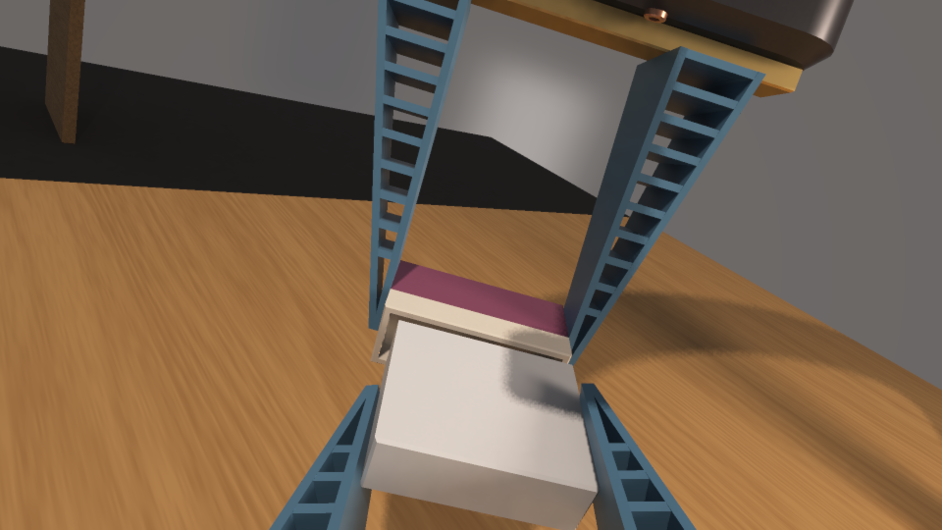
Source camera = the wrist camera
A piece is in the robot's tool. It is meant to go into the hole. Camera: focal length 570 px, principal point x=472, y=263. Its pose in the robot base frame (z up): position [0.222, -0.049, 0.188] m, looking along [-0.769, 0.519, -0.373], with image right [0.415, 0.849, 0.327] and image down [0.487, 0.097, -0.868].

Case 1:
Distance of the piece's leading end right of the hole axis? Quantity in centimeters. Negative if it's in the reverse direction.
0.23

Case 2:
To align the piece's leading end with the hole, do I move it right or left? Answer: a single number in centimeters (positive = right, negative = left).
-0.23

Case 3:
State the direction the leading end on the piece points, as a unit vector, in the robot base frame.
[-0.91, 0.41, 0.09]

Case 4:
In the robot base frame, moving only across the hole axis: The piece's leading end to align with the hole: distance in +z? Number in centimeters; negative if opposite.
-0.25

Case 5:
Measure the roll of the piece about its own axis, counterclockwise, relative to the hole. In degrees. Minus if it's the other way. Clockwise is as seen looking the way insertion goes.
-1

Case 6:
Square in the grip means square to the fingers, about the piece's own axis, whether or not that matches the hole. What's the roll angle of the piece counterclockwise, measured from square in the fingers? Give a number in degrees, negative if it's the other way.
-18

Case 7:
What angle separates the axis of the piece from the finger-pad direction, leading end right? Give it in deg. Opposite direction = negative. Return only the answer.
0

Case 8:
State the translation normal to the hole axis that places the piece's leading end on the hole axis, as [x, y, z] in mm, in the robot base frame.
[-1.0, -1.4, -2.5]

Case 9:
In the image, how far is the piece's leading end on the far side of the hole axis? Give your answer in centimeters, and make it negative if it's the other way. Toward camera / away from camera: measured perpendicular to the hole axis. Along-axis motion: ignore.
-0.20

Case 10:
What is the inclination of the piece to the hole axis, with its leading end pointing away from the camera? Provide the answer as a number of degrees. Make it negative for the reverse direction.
-2

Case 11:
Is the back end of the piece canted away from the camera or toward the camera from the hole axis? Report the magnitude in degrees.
Away, 2 degrees

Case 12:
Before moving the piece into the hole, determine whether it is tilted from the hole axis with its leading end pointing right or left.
Left

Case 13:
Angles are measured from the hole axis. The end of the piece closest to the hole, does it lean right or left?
It leans left.
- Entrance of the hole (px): x=469, y=359
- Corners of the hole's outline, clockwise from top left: x=390, y=312, x=563, y=359, x=543, y=402, x=377, y=358
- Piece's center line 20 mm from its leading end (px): x=479, y=422
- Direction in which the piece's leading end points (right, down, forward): [0.00, -0.48, 0.88]
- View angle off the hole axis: 37 degrees
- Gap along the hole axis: 0.37 cm
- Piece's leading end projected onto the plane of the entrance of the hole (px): x=479, y=353
